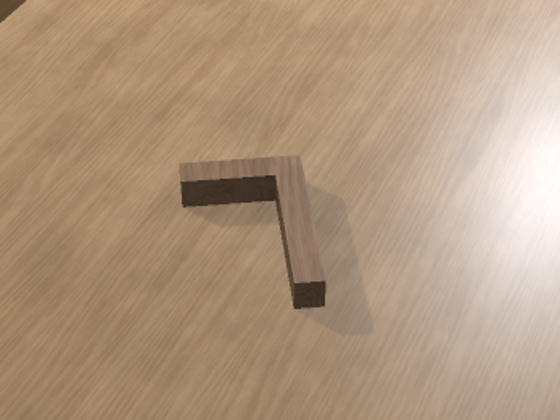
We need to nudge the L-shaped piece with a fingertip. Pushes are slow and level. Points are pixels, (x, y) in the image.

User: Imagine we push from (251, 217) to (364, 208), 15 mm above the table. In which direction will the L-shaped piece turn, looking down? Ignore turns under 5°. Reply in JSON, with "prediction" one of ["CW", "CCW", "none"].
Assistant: {"prediction": "CCW"}
